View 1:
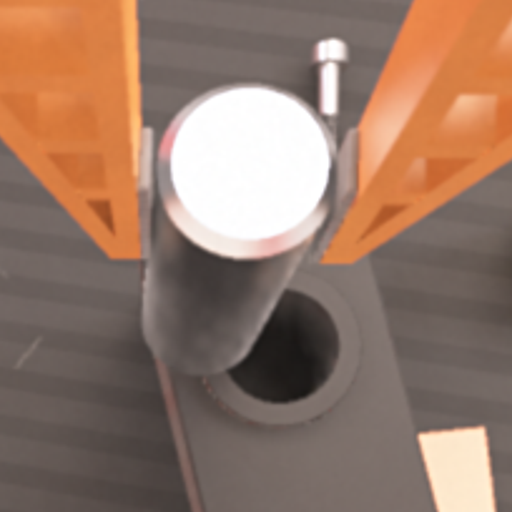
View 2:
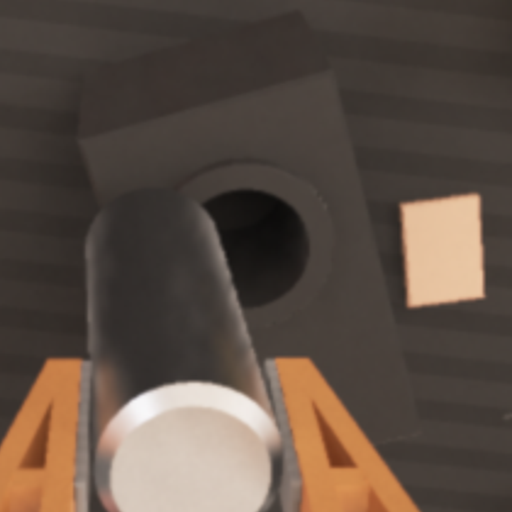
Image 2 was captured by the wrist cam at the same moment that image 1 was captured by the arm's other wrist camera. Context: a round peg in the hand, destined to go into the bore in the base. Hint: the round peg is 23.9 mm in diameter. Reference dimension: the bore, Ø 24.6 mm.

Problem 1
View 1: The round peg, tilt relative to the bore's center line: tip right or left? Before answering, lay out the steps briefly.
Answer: Tip at (199, 320)
50 mm back along its center line: (228, 230)
If it were straight, that would be at (212, 241)
The difference has a component of 16.0 px right
At about 6.57 px/mm, that's 16.0 / 6.57 = 2.4 mm
Its tail end leans asin(2.4 / 50) = 3° that way, so its tip points left
Answer: left
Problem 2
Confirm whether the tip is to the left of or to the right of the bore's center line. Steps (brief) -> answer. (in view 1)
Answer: Tip at (199, 320), bore at (279, 346)
Gap along the axis ≈ 5.2 mm
Pushed straight in, it lands at (198, 326)
Its miss has a component of 81.7 px left
Scale that way ≈ 4.8 px/mm
Offset = 81.7 / 4.8 = 17.0 mm
Answer: left
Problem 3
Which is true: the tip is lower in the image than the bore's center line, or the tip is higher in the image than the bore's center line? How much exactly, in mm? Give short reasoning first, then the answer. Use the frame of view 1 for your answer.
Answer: Tip at (199, 320), bore at (279, 346)
Gap along the axis ≈ 5.2 mm
Pushed straight in, it lands at (198, 326)
Its miss has a component of 20.8 px toward the top of the picture
Scale that way ≈ 4.69 px/mm
Offset = 20.8 / 4.69 = 4.4 mm
Answer: higher, 4.4 mm
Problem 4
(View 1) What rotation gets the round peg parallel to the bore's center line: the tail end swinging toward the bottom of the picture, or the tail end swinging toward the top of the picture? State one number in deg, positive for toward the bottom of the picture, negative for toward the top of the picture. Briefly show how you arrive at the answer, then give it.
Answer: Tip at (199, 320)
50 mm back along its center line: (228, 230)
If it were straight, that would be at (212, 241)
The difference has a component of 11.4 px toward the top of the picture
At about 6.38 px/mm, that's 11.4 / 6.38 = 1.8 mm
Its tail end leans asin(1.8 / 50) = 2° that way, so its tip points toward the bottom of the picture
Answer: 2
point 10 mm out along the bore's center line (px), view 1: (286, 335)
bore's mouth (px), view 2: (243, 250)
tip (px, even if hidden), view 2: (151, 245)
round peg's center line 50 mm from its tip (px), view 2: (174, 383)
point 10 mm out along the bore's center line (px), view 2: (248, 274)
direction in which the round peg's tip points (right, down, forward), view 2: [-0.04, -0.33, 0.94]
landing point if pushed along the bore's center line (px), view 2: (150, 233)
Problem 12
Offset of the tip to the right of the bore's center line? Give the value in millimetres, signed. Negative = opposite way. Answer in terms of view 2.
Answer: -16.6
